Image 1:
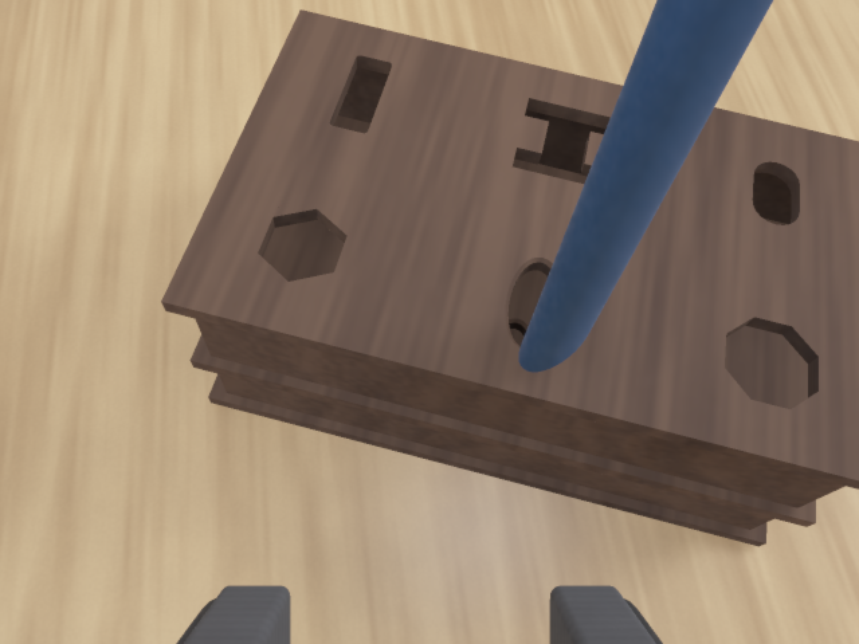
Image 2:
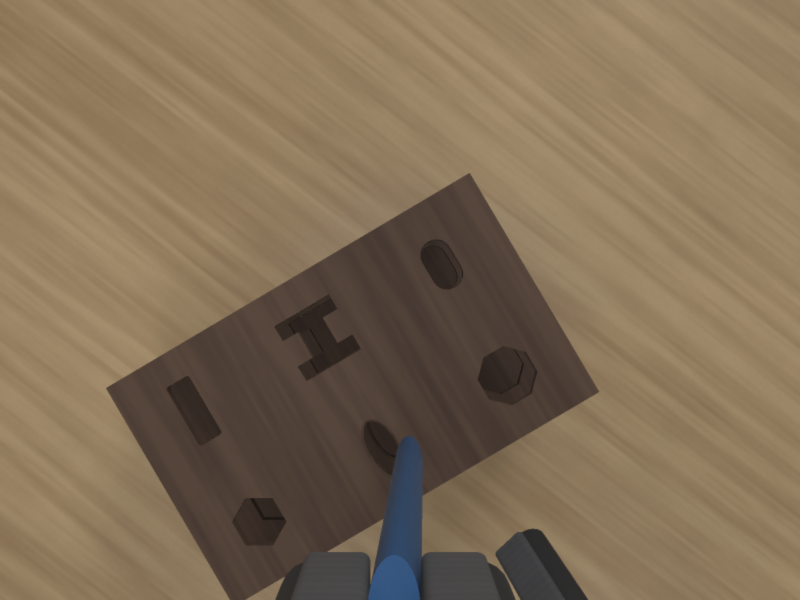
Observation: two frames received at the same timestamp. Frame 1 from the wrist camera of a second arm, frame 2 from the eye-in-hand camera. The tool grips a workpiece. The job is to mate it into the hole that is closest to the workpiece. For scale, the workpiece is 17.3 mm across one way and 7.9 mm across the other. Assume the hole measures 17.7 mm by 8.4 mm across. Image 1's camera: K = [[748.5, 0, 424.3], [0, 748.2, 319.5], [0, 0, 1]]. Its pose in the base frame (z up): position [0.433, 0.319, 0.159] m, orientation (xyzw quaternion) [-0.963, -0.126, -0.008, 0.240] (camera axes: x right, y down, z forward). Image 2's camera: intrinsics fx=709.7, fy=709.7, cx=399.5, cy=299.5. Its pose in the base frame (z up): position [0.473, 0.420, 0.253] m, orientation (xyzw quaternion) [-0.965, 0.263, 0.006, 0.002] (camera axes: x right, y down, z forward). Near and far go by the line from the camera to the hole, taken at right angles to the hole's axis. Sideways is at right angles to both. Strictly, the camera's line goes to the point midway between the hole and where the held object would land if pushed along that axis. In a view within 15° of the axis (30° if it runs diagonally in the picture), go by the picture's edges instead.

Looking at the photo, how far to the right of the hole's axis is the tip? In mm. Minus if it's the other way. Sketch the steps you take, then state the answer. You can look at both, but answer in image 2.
Tip at [408, 466], hole at [383, 448]
Gap along the axis ≈ 3.7 mm
Pushed straight in, it lands at [408, 463]
Its miss has a component of 25.9 px right
Scale that way ≈ 3.44 px/mm
Offset = 25.9 / 3.44 = 7.5 mm
Answer: 7.5
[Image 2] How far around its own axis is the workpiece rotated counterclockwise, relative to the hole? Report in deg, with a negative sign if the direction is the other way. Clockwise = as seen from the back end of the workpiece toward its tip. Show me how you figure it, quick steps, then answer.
Across its tip, its midline runs from [395, 465] to [422, 466]
Matched to the hole, that would run from [397, 473] to [420, 459]
So it's rolled about 31° clockwise
Answer: -31
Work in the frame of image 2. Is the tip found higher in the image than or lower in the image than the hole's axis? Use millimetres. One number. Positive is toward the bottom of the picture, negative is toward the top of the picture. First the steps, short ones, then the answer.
Tip at [408, 466], hole at [383, 448]
Gap along the axis ≈ 3.7 mm
Pushed straight in, it lands at [408, 463]
Its miss has a component of 14.2 px toward the bottom of the picture
Scale that way ≈ 3.45 px/mm
Offset = 14.2 / 3.45 = 4.1 mm
Answer: 4.1
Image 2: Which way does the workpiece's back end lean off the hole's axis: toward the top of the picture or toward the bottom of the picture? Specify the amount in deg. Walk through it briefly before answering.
Tip at [408, 466]
50 mm back along its center line: [403, 518]
If it were straight, that would be at [409, 520]
The difference has a component of 2.1 px toward the top of the picture
At about 4.66 px/mm, that's 2.1 / 4.66 = 0.5 mm
Its back end leans asin(0.5 / 50) = 1° that way, so its tip points toward the bottom of the picture
Answer: Up, 1°
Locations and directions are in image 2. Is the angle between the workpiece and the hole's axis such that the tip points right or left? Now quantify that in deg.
Right, 1°
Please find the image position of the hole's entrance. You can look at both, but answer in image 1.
[534, 302]
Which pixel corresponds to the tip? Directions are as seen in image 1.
[556, 335]
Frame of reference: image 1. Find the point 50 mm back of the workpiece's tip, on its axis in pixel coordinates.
[660, 118]
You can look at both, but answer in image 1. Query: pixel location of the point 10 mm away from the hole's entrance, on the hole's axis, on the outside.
[546, 272]
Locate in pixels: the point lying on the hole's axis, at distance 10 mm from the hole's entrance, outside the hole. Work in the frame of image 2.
[381, 456]
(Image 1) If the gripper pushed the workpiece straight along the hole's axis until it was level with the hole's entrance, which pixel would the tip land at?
[551, 345]
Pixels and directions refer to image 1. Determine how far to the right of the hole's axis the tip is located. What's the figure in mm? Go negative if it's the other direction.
5.8
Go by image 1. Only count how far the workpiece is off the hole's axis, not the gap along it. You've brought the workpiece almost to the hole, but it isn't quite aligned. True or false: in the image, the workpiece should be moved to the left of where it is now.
True
